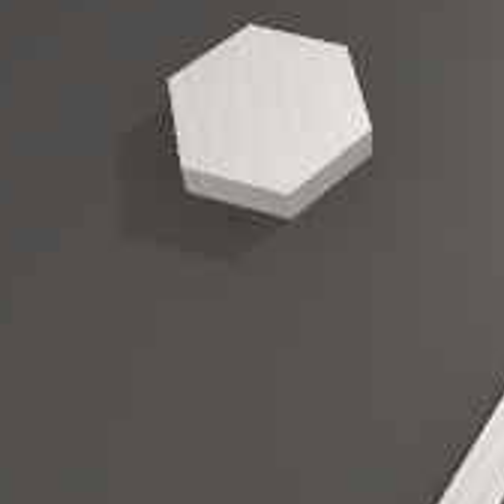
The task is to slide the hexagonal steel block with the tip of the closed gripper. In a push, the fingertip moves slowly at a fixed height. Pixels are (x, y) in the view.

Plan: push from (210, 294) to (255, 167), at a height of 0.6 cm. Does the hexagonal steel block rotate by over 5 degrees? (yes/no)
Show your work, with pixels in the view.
In the view, it goes mostly up.
The center of mass is at (269, 116).
The push's line passes through the center of mass.
Pushing up, through the center of mass, slides it with almost no turn.
Answer: no
